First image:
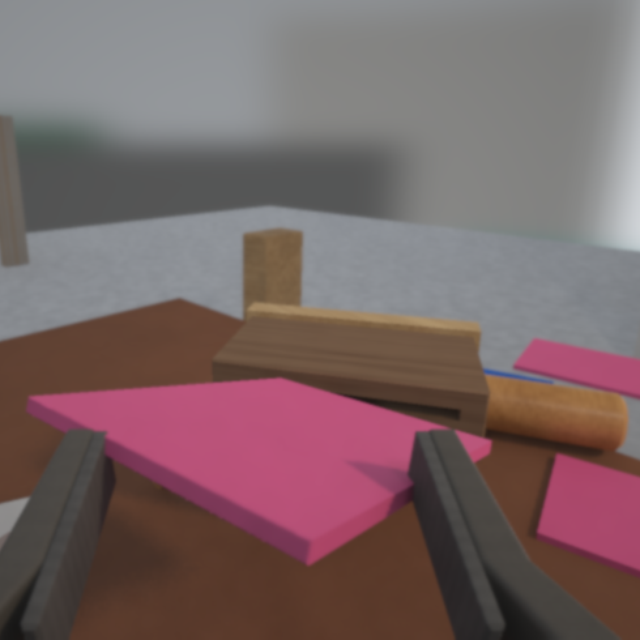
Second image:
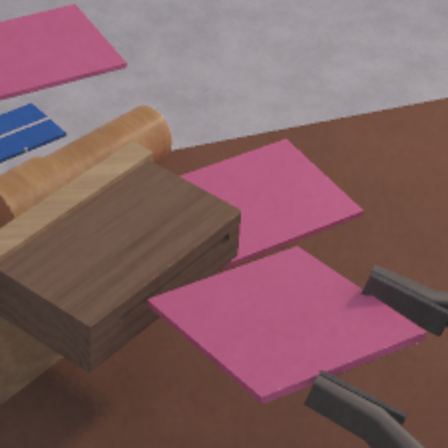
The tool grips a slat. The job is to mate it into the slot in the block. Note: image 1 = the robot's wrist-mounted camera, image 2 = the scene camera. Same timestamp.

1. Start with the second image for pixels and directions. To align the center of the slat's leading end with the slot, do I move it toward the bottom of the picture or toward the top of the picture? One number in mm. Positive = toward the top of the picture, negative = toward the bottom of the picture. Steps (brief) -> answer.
Leading end at (224, 275), slot at (176, 277)
Gap along the axis ≈ 16.5 mm
Pushed straight in, it lands at (188, 255)
Its miss has a component of 25.5 px toward the top of the picture
Scale that way ≈ 2.78 px/mm
Offset = 25.5 / 2.78 = 9.2 mm
=> -9.2

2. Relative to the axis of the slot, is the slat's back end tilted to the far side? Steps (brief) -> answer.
If it were straight, the slat would be seen about 64° from end-on
It's seen about 36° from end-on
Its back end leans 64 - 36 = 28° to the near side, so its leading end points to the far side
=> No

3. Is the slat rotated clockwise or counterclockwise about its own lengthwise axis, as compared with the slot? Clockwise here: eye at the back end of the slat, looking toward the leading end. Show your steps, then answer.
Across its leading end, its midline runs from (147, 302) to (297, 249)
Matched to the slot, that would run from (147, 305) to (297, 247)
So it's rolled about 2° clockwise
=> Clockwise

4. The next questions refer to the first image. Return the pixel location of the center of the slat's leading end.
(372, 410)

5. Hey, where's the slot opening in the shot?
(352, 401)

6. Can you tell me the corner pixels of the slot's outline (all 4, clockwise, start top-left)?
(255, 382), (461, 409), (459, 421), (255, 393)

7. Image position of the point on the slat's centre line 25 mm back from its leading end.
(325, 420)

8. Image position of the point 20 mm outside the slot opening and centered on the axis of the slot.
(344, 434)

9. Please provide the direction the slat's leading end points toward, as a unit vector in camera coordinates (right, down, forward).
[0.60, 0.10, 0.79]

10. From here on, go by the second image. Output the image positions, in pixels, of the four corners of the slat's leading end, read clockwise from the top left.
(146, 299), (296, 245), (297, 252), (148, 306)

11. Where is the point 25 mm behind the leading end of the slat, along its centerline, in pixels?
(258, 301)

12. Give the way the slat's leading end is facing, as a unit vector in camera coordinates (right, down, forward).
[-0.47, -0.30, 0.83]

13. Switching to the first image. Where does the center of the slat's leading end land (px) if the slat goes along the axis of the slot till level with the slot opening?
(376, 384)

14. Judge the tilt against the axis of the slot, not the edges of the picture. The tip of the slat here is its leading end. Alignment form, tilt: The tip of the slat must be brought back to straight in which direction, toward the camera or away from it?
The tip must be brought back 16° toward the camera.

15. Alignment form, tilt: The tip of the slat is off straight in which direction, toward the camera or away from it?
The tip is off straight by 16° away from the camera.
